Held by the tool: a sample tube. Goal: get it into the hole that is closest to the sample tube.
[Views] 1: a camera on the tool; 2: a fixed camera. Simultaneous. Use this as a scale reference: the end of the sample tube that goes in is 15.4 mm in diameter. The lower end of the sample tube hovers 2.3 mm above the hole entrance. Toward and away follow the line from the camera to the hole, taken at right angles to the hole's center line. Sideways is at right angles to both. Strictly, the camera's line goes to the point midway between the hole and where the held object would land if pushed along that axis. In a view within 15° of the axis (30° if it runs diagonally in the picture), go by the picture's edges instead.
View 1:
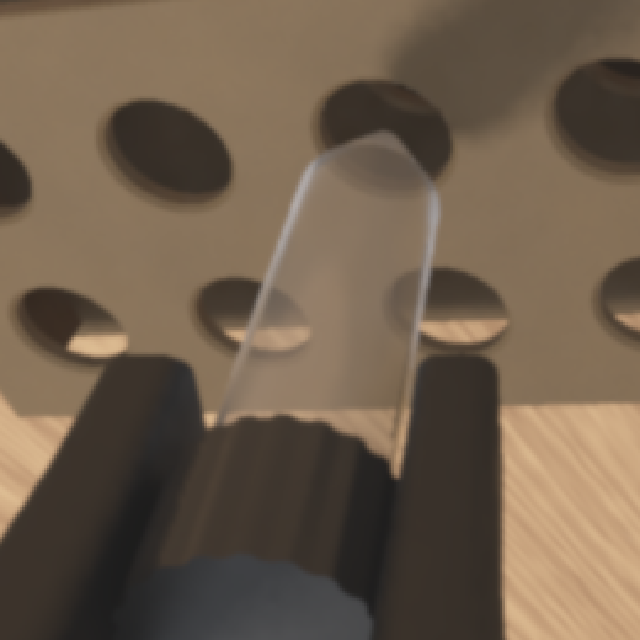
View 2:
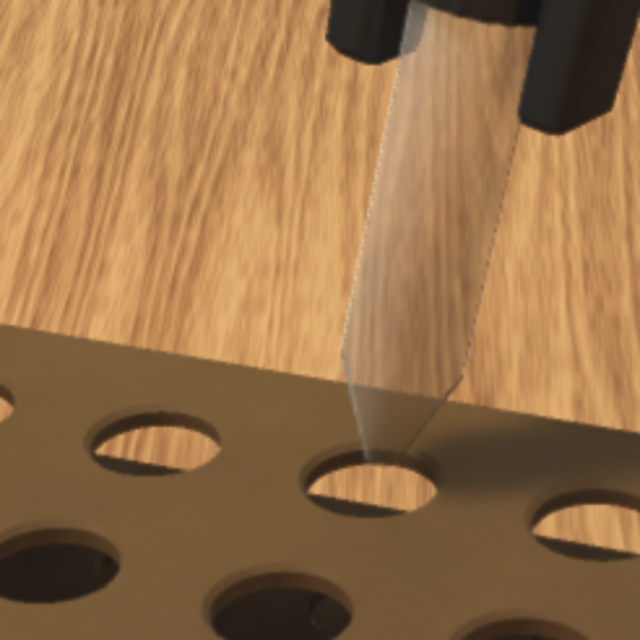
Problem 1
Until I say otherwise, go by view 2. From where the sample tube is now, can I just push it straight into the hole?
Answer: Not yet. Tilt the sample tube's tail end 12° left and 3° toward the camera, pivoting on its tip. Shift the sample tube 1.2 mm left. Then guide it straight in.

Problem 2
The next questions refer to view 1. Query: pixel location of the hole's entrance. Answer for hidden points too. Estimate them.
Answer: [384, 141]

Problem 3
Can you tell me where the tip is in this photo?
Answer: [384, 146]

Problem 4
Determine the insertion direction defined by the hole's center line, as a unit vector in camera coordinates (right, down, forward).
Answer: [0.14, -0.69, 0.71]

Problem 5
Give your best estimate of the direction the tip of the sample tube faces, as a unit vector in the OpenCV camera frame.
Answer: [0.00, -0.57, 0.82]

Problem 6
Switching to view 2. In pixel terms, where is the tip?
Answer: [381, 459]

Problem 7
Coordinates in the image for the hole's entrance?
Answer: [371, 478]

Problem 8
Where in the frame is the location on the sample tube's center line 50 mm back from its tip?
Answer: [462, 81]

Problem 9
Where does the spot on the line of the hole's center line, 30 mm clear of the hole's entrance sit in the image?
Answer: [367, 261]

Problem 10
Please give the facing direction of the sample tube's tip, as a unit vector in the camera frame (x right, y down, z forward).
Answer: [-0.20, 0.88, 0.42]

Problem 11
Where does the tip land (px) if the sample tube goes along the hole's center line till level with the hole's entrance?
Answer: [381, 476]

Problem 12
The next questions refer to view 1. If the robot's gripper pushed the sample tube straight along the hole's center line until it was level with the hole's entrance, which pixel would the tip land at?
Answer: [389, 134]
